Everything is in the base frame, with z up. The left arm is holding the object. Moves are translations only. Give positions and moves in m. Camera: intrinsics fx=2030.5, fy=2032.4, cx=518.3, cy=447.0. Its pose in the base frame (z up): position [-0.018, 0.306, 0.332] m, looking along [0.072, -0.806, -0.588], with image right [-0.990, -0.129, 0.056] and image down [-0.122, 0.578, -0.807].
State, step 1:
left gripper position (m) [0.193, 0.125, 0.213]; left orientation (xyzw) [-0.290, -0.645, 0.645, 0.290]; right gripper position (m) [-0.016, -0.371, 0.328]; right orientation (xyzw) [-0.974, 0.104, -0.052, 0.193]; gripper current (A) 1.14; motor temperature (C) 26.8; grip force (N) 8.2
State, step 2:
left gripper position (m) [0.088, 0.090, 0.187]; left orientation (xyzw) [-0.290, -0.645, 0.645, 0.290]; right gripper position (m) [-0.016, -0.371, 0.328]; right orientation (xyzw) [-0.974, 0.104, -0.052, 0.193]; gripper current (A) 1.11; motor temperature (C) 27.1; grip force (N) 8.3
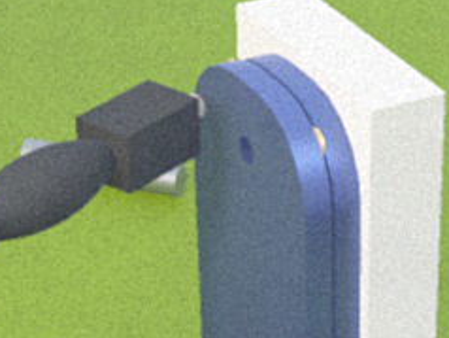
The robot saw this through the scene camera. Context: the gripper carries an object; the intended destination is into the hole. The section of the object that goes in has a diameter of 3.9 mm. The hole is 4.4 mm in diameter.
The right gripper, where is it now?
[-0.016, -0.371, 0.328]
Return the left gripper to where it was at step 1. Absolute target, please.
[0.193, 0.125, 0.213]
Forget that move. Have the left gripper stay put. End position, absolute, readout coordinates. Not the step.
[0.088, 0.090, 0.187]
